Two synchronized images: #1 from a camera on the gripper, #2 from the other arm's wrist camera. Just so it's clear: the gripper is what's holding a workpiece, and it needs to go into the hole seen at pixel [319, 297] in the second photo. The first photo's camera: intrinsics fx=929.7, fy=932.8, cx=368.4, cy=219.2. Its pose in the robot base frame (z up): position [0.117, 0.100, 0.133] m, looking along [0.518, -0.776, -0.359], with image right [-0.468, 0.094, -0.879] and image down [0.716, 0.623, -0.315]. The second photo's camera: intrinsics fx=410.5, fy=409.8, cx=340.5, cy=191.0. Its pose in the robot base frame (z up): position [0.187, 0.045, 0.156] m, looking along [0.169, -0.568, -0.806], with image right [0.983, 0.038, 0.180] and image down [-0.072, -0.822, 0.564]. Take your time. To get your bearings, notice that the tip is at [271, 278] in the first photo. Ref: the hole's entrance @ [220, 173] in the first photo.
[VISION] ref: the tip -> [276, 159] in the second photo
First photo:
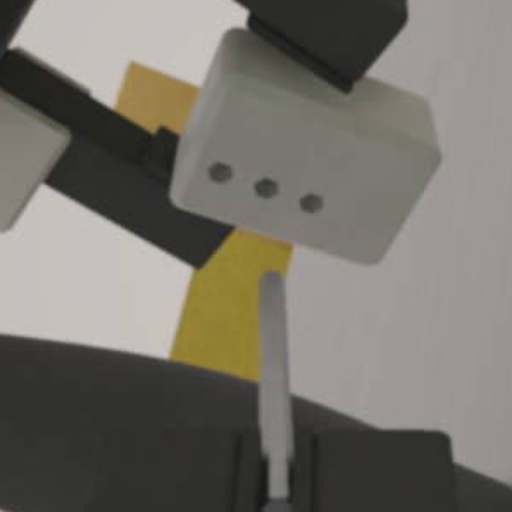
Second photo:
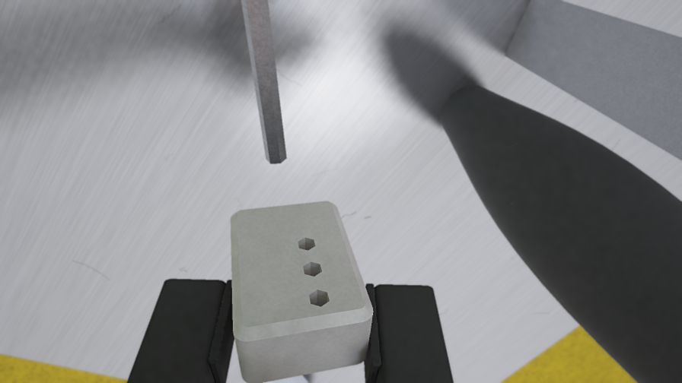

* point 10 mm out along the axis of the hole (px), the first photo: [215, 213]
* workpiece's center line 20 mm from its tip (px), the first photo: [274, 392]
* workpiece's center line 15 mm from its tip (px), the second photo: [263, 67]
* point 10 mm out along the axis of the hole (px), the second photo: [319, 260]
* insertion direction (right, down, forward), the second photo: [-0.04, 0.80, 0.59]
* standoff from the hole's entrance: 27 mm
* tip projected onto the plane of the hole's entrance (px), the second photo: [283, 276]
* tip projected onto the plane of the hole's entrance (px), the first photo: [275, 156]
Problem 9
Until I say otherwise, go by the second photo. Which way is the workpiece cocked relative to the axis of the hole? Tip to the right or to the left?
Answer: right
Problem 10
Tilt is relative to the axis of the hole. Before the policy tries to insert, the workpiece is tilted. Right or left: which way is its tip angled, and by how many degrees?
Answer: Right, 4 degrees
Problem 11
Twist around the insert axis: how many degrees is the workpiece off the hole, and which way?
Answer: 19°, counterclockwise
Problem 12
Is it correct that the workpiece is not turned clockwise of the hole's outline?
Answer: Yes
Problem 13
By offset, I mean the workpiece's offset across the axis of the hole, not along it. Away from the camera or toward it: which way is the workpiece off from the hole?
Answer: away
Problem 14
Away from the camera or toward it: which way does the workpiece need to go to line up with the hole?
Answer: toward
